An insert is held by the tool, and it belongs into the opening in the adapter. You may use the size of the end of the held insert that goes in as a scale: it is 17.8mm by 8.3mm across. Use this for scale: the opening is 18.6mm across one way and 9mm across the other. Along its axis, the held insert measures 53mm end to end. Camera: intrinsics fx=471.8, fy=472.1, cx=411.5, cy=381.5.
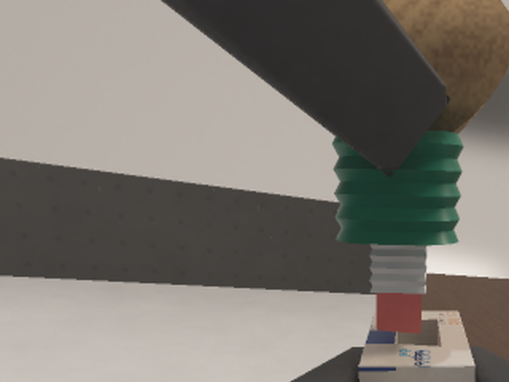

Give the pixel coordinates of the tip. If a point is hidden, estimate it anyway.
(400, 320)
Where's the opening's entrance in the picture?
(417, 331)
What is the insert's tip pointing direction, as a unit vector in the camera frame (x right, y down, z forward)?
[-0.02, 0.92, 0.39]
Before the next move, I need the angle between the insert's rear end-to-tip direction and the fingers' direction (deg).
50
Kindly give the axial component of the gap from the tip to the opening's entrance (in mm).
3.3
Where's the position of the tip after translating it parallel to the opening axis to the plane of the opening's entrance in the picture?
(400, 336)
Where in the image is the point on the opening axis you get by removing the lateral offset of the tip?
(417, 316)
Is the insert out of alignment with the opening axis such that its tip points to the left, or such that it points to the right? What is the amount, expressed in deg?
1° left
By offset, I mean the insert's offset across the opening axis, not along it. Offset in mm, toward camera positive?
3.1 mm
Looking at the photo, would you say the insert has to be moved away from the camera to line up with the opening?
Yes
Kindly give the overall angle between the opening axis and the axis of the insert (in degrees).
2
